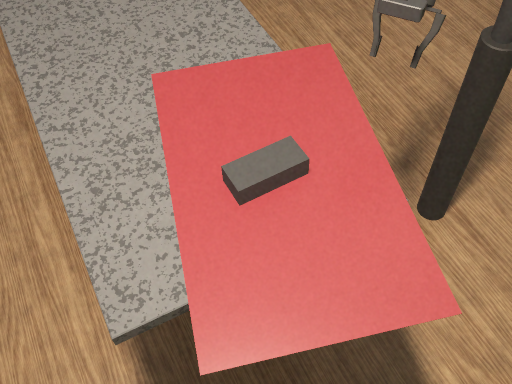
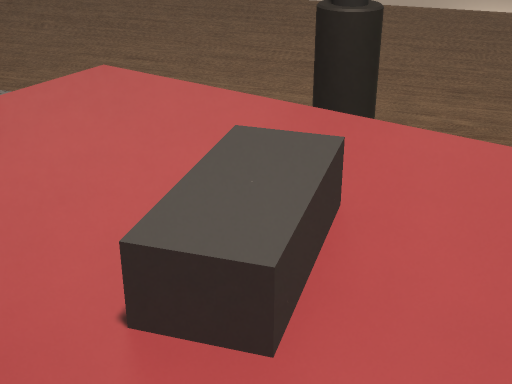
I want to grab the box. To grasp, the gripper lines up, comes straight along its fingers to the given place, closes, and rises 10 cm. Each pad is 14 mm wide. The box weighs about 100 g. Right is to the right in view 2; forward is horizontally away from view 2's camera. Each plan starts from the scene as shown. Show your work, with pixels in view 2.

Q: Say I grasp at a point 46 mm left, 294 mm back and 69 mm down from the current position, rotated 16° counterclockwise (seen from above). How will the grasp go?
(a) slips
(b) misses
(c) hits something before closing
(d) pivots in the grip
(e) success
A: Open fingertips: (245, 154) and (370, 123)
Their height above the table: 80 mm
Way in: clear.
Between the pads: nothing. They close 41 mm short of it.
Answer: b

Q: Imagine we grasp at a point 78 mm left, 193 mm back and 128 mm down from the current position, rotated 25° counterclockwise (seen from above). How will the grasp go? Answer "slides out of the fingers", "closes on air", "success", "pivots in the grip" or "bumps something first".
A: Open fingertips: (195, 186) and (279, 157)
Their height above the table: 21 mm
Way in: clear.
The fingers overlap it by 26 mm from their tips.
They meet a corner or a slope.
That's too steep for friction to hold.
Answer: slides out of the fingers
